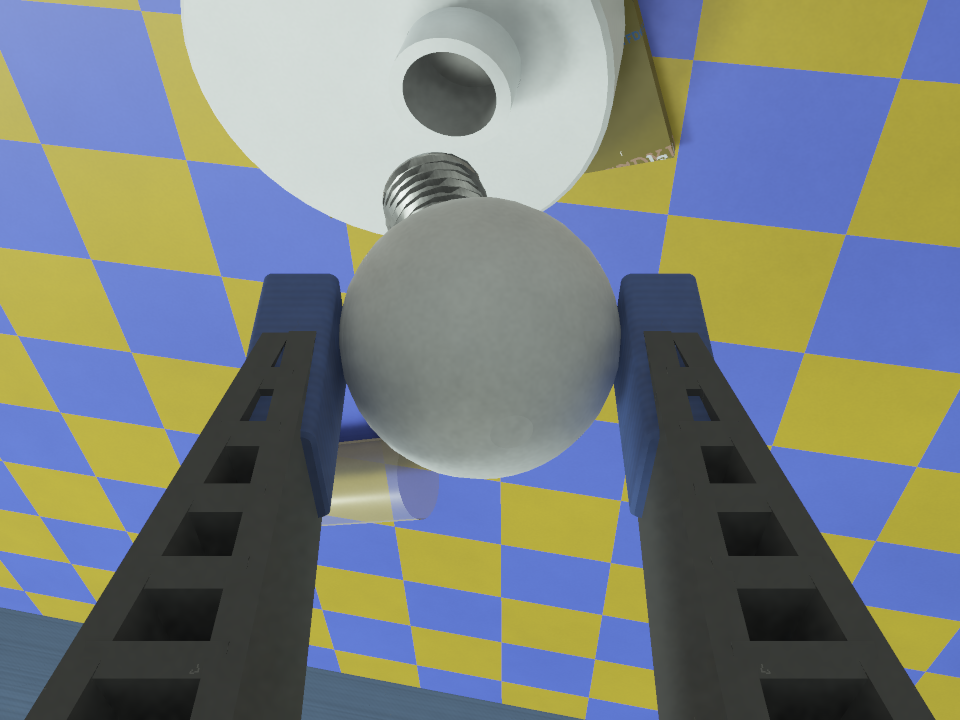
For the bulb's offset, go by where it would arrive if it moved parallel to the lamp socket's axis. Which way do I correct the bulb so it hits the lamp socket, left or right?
left
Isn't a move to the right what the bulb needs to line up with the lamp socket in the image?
No
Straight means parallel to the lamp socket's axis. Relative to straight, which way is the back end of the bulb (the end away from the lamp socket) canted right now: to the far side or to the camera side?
Camera side
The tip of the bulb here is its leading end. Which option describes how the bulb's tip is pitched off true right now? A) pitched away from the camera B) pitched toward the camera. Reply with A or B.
A
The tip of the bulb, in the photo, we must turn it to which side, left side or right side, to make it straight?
right
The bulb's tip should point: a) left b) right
b
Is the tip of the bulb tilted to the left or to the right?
The tip is tilted to the left.
